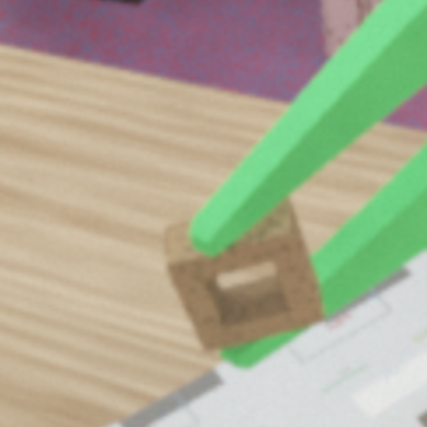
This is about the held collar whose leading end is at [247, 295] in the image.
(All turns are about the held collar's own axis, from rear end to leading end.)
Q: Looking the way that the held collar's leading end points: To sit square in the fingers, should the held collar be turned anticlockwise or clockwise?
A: anticlockwise
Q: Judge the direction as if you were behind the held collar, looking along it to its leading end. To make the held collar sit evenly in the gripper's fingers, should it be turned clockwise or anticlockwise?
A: anticlockwise
